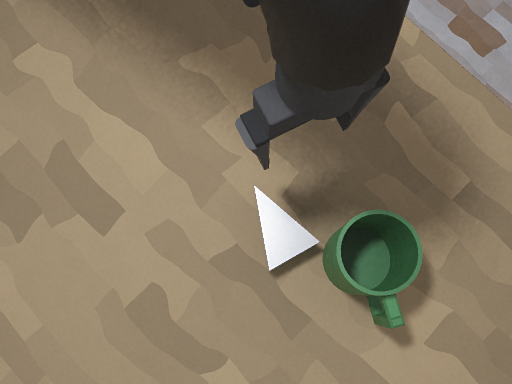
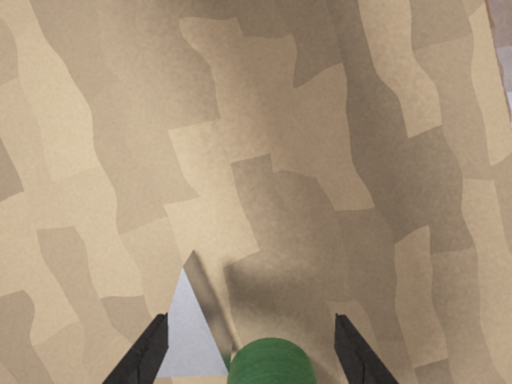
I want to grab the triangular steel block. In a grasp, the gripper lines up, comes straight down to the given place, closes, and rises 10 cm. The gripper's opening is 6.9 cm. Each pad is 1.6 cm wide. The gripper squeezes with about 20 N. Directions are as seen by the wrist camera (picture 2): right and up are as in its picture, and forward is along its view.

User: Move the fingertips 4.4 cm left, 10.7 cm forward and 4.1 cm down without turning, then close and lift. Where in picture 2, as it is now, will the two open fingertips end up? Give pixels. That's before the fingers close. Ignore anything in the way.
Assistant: (147, 325) and (240, 326)

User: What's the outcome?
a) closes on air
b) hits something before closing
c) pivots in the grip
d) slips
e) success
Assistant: e

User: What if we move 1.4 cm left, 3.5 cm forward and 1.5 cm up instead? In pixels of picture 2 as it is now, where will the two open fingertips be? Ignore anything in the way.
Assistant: (158, 273) and (290, 274)

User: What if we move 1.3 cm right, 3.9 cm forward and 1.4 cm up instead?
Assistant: (212, 274) and (341, 274)

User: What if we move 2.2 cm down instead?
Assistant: (168, 382) and (334, 382)

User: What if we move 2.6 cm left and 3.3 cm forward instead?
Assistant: (135, 303) and (269, 303)

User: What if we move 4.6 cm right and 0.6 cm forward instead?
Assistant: (277, 323) and (436, 324)

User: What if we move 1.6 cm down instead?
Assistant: (167, 369) and (333, 369)
